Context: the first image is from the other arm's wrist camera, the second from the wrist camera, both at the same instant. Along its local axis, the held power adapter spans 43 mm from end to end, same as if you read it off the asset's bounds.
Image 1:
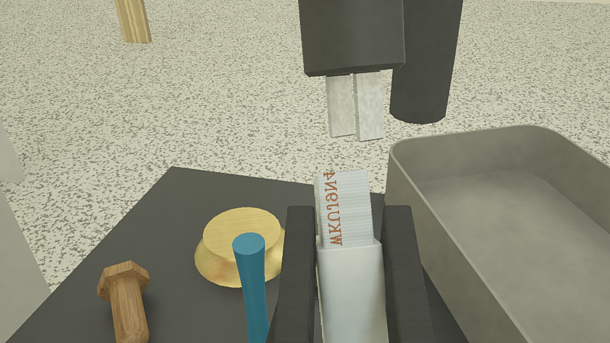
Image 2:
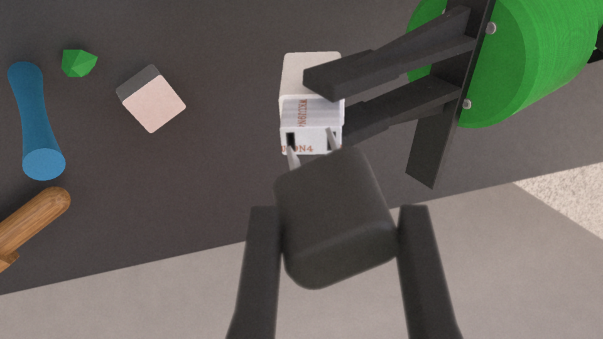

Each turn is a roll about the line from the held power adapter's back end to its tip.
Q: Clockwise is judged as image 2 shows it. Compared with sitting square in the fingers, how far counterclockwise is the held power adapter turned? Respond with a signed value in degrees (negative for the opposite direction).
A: 22.5
